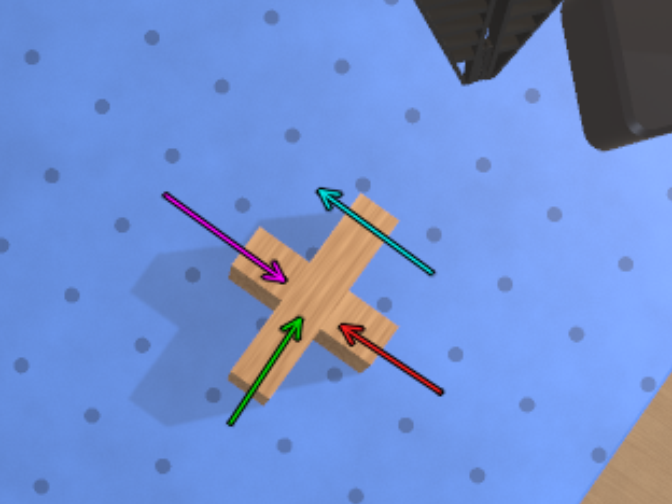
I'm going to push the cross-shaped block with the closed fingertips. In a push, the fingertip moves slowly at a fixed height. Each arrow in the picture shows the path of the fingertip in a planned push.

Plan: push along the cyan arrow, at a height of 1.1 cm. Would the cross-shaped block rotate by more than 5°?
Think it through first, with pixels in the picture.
The push goes from (431, 272) to (320, 191).
In the picture, it goes mostly left.
The center of mass is at (311, 301).
The push's line passes above the center of mass.
Pushing left, above the center of mass, turns it counterclockwise.
Answer: Yes.
